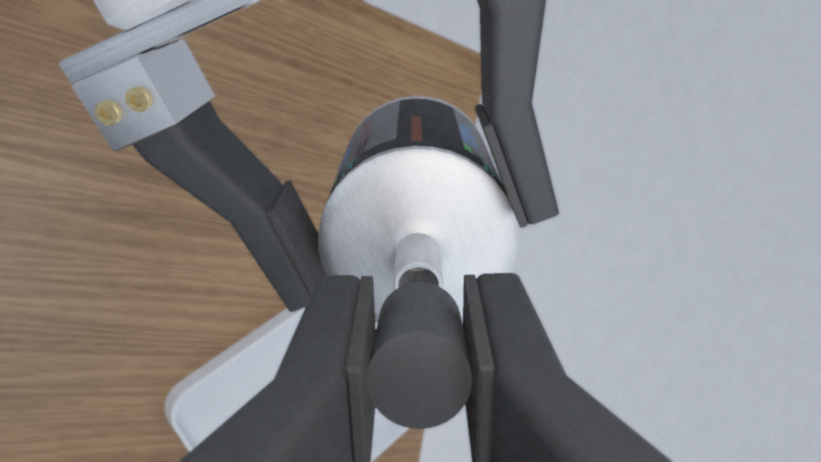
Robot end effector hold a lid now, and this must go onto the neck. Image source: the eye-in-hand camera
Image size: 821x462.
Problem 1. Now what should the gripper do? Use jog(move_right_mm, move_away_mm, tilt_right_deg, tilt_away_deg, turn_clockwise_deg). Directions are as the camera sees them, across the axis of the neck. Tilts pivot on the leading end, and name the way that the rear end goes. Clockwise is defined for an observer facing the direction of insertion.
jog(-0.2, 5.3, 1, 12, 0)
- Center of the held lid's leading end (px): (419, 321)
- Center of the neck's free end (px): (418, 285)
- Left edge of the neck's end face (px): (393, 285)
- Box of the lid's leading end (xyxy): [378, 281, 461, 359]
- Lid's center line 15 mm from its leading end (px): (419, 350)
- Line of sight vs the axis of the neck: 29 degrees
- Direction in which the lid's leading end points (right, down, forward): [0.02, -0.21, 0.98]
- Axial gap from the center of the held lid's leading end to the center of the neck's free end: 24.6 mm
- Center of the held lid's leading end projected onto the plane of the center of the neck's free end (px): (418, 265)
